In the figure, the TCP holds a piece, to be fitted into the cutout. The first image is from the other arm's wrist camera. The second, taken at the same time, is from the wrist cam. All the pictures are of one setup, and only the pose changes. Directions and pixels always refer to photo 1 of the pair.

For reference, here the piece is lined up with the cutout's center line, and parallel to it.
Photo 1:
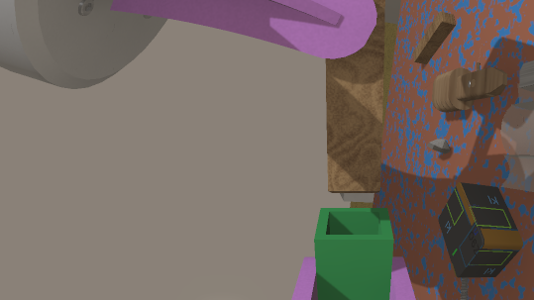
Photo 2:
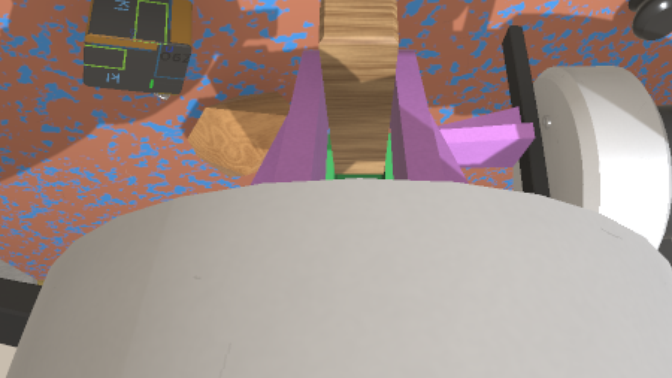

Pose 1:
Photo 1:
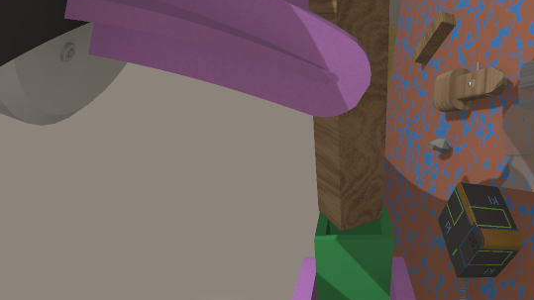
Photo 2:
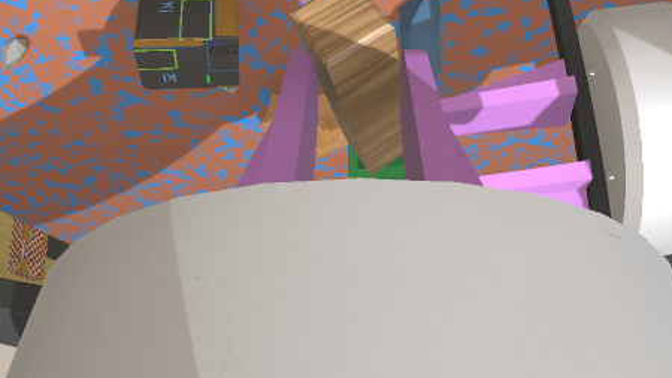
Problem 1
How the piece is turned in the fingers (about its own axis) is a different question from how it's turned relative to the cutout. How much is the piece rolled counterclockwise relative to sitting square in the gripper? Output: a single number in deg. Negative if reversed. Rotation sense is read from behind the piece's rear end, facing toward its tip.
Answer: 32

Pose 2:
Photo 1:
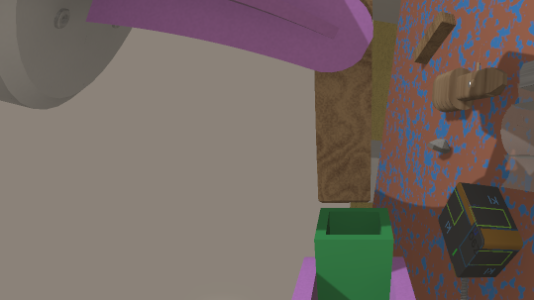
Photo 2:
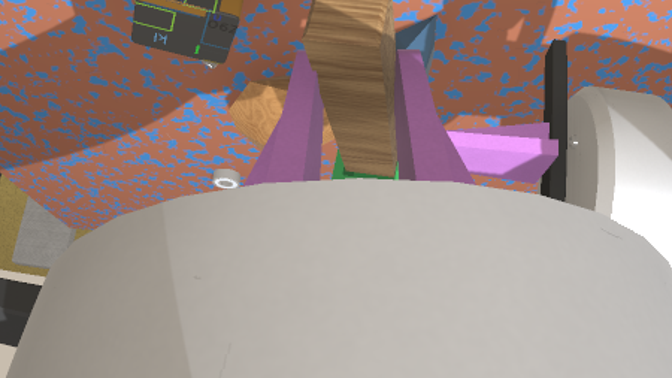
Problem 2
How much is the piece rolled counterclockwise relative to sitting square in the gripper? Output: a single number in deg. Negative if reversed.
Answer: -10

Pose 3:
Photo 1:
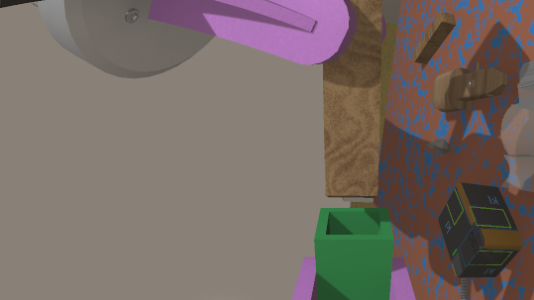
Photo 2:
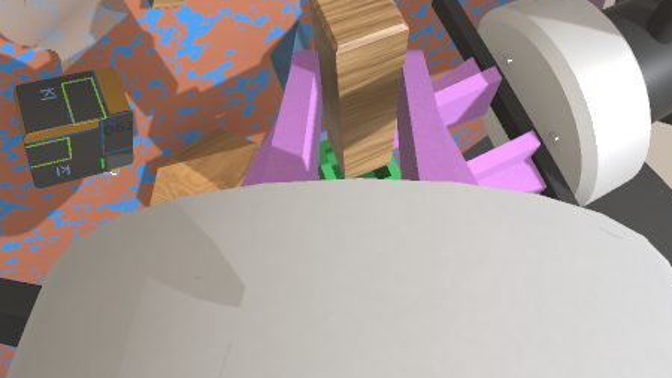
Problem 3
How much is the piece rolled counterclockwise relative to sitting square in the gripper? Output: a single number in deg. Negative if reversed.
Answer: 22

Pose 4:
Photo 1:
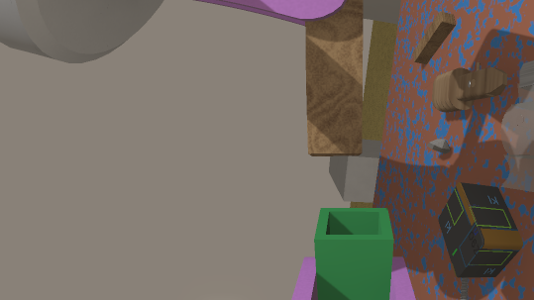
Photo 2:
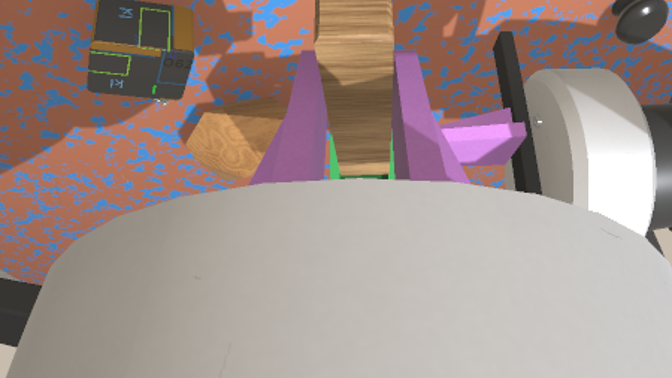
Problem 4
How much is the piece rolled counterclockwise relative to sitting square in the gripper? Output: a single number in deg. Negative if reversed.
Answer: 1
